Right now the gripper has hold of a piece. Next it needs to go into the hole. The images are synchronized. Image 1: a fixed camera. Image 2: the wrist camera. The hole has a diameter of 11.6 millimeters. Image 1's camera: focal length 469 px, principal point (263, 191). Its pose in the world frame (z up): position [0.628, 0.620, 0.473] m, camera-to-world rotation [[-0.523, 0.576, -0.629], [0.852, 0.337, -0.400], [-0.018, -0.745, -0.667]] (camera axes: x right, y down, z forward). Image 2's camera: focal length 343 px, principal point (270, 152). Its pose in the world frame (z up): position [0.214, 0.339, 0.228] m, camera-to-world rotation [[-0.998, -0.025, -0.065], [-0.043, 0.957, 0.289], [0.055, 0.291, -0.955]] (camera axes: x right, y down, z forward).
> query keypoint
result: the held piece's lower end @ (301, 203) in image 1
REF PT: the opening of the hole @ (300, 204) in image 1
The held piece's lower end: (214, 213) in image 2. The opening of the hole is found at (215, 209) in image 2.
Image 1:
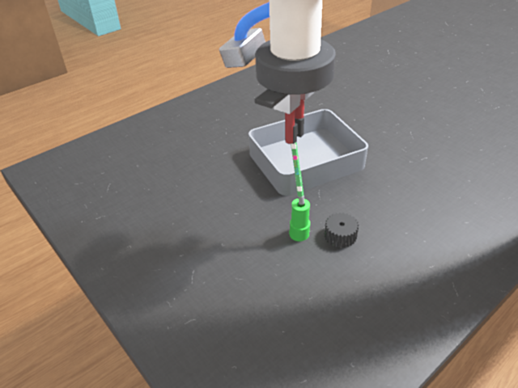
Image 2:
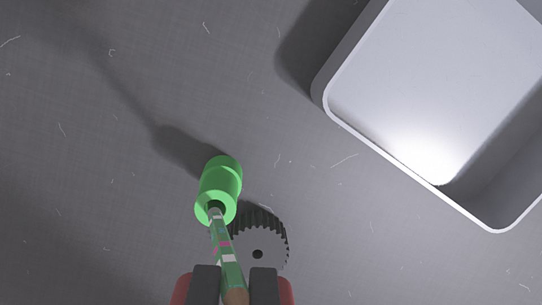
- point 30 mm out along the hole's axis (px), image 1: (301, 186)
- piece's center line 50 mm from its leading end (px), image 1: (297, 168)
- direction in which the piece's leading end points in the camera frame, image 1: [0.16, 0.89, 0.44]
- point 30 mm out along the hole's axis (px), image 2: (208, 238)
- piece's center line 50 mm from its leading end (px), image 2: (221, 240)
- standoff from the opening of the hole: 2.0 mm
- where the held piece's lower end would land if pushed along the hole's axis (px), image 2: (214, 212)
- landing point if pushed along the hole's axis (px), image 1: (301, 204)
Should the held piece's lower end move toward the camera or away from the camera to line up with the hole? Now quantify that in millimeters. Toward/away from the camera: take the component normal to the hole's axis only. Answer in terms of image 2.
toward, 1.6 mm
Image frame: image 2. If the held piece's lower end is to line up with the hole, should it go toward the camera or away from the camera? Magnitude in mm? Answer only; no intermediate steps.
toward, 1.6 mm
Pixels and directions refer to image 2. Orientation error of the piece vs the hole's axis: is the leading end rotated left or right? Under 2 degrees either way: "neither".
left
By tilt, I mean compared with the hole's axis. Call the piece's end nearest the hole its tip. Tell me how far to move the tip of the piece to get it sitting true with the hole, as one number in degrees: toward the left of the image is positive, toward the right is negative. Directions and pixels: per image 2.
-6°
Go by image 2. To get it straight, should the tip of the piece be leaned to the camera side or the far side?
Lean it 16° to the camera side.
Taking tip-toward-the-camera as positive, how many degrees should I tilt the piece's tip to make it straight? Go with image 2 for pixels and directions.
16 degrees
